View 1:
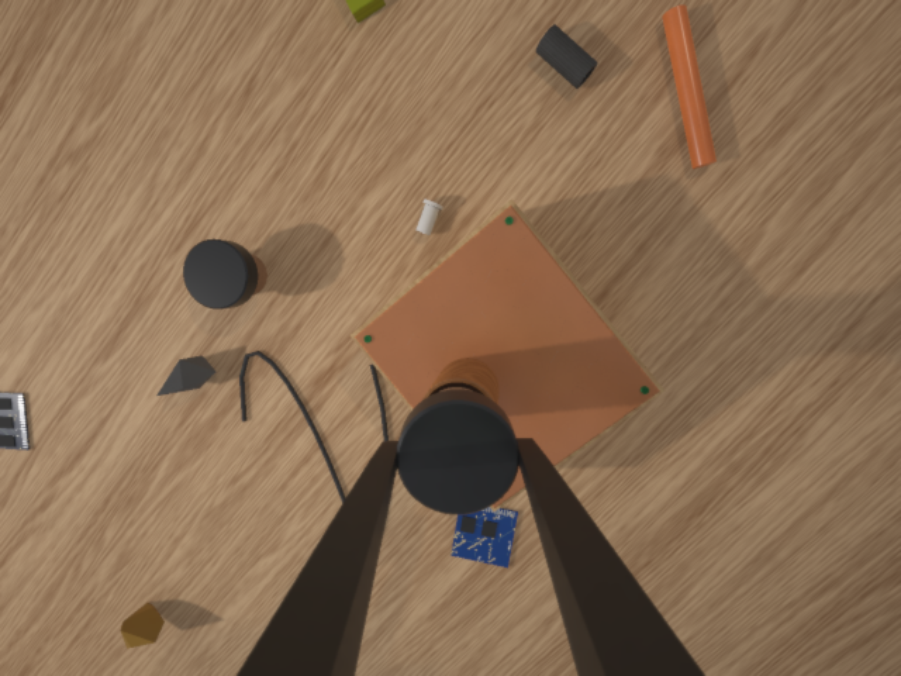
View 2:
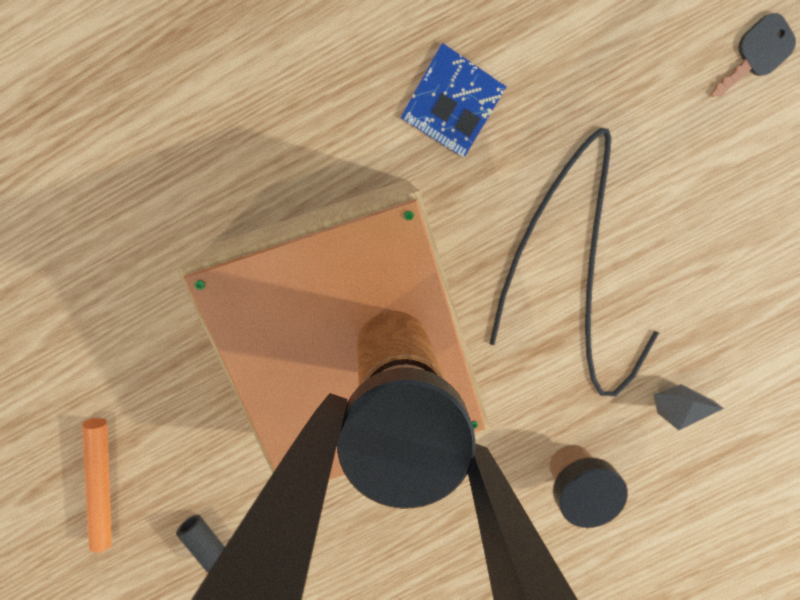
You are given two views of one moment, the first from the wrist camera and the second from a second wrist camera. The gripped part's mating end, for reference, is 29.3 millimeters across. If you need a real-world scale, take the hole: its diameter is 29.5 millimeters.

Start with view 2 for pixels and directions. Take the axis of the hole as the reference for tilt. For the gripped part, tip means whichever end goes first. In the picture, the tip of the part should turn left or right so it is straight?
left
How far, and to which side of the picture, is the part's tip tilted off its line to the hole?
4° to the right
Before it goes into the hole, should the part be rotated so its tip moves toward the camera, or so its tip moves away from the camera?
It should be rotated so its tip moves toward the camera.
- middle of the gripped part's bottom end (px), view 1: (456, 419)
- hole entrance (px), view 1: (457, 417)
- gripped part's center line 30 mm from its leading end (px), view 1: (457, 452)
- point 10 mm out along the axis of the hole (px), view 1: (454, 424)
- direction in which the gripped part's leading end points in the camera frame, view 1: [0.00, -0.20, 0.98]
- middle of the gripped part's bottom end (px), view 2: (404, 401)
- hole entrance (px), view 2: (403, 396)
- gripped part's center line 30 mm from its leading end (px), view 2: (405, 438)
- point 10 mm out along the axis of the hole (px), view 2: (406, 409)
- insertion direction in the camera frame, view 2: [-0.09, -0.31, 0.95]
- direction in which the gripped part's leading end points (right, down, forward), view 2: [0.00, -0.20, 0.98]
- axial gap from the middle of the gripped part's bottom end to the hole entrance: 4 mm
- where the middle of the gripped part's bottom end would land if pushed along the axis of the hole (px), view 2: (403, 396)
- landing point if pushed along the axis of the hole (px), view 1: (457, 417)
